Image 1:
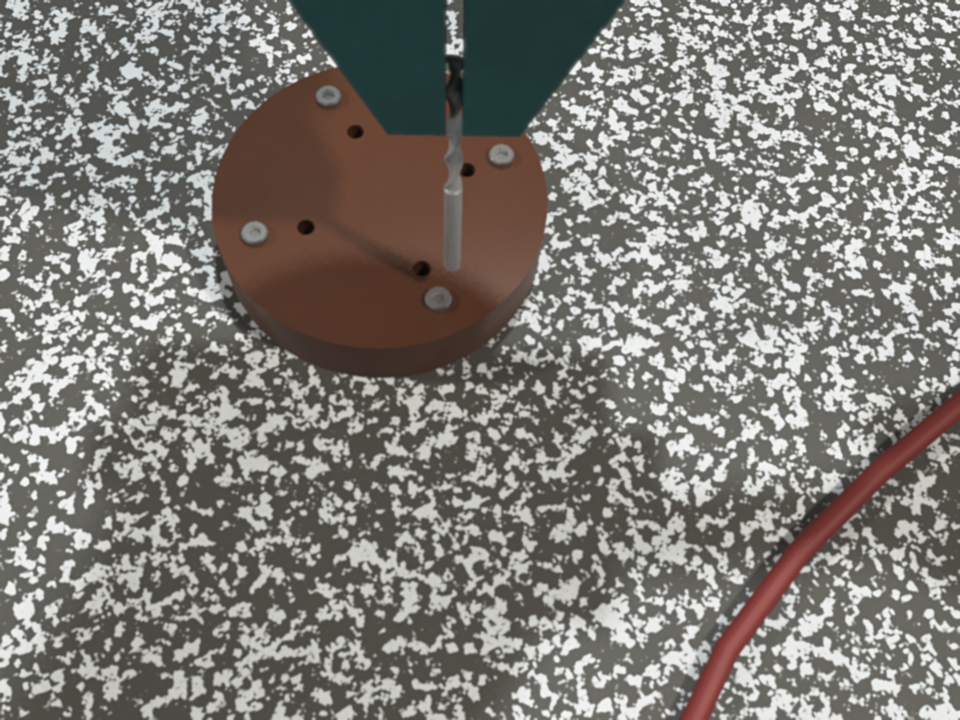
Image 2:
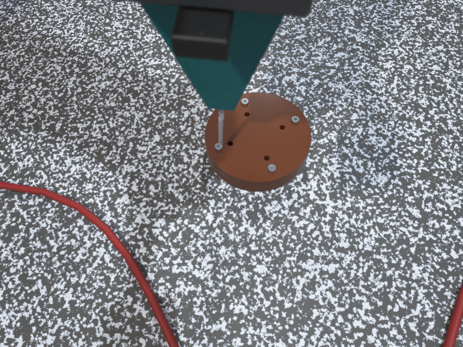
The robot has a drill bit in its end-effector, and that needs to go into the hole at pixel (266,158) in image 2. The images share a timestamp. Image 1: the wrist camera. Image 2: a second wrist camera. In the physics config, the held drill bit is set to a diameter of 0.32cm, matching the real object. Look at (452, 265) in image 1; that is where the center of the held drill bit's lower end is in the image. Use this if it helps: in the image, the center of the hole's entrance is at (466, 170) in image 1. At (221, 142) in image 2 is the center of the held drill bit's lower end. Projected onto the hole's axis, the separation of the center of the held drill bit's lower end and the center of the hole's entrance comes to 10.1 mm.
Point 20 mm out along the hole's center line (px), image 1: (470, 111)
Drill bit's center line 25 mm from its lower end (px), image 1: (453, 186)
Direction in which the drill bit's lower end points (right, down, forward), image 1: [-0.03, 0.46, 0.89]
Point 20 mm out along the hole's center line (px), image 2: (268, 140)
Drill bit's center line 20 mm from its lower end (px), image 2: (221, 123)
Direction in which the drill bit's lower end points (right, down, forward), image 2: [-0.03, 0.46, 0.89]
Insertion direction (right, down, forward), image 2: [0.04, 0.45, 0.89]
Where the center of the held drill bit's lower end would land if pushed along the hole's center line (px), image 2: (222, 151)
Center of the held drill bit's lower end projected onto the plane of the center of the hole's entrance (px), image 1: (451, 289)

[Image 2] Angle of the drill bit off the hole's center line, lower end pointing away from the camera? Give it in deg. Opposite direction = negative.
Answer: -1

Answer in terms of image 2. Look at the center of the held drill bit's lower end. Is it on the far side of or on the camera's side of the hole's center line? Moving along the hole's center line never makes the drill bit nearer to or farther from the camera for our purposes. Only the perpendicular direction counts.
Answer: Far side

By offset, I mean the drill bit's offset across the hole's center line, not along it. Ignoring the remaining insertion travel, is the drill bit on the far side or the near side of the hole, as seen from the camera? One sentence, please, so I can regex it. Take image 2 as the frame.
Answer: It is on the far side.

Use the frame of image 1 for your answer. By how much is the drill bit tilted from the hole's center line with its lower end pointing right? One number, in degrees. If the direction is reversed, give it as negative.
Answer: +1

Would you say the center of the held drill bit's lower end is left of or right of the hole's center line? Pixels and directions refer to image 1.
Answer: Left
